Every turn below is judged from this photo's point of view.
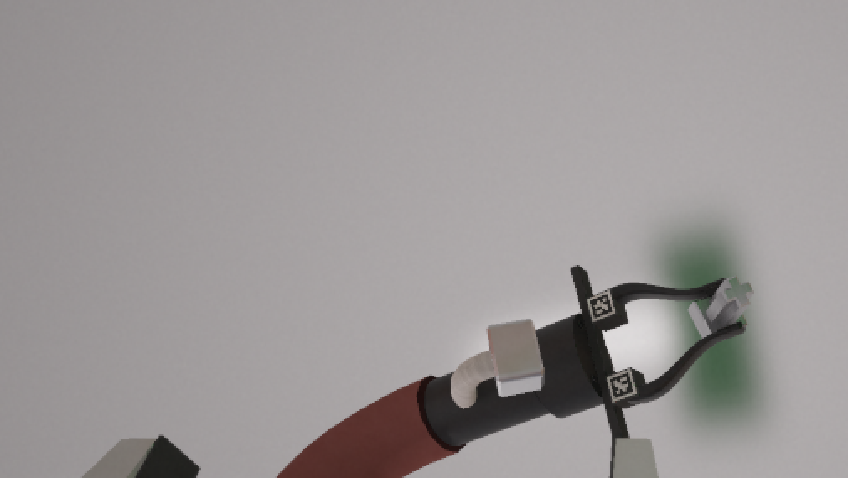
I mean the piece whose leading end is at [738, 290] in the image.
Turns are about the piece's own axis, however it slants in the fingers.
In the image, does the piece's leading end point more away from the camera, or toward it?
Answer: Toward

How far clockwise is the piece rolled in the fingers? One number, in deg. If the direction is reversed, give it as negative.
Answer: -11
